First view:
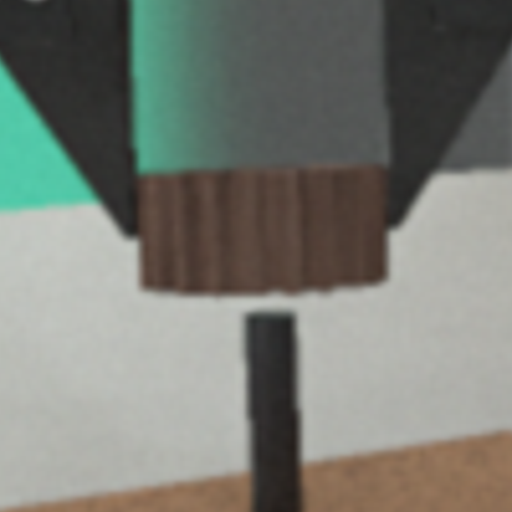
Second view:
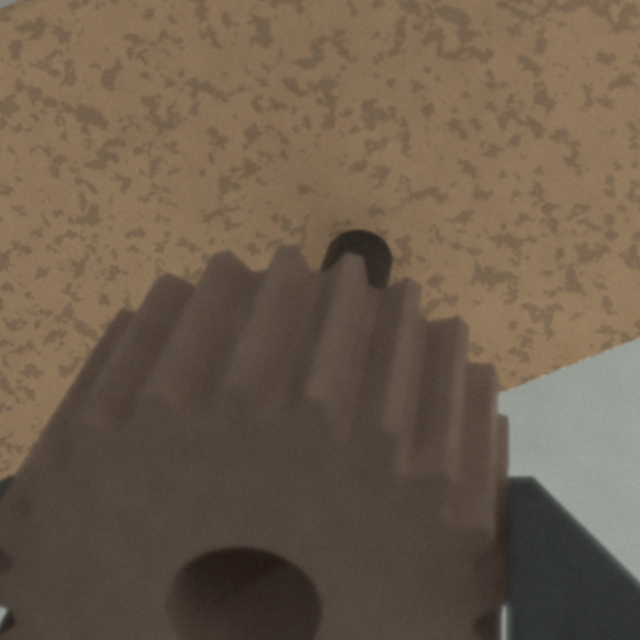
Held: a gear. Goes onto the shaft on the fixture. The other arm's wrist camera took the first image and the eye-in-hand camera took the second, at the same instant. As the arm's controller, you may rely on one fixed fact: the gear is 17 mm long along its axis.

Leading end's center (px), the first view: [264, 283]
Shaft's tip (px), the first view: [270, 314]
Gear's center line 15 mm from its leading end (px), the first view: [260, 183]
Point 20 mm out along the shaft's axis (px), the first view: [265, 185]
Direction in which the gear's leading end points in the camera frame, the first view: [0.03, 0.99, 0.16]
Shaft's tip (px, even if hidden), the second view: [305, 436]
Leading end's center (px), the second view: [295, 432]
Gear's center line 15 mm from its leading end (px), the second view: [252, 581]
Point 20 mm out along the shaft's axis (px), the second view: [251, 617]
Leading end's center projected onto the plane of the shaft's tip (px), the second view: [308, 391]
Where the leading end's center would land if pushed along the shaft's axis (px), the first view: [265, 320]
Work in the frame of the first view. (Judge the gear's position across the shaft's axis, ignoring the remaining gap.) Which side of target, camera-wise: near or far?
Near.
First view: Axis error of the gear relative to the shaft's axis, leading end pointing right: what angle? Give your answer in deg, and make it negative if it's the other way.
0
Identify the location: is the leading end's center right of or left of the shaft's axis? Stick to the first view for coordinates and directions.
Left
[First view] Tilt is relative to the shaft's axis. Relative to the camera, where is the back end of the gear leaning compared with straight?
Away from the camera
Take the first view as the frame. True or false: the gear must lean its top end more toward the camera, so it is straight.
True
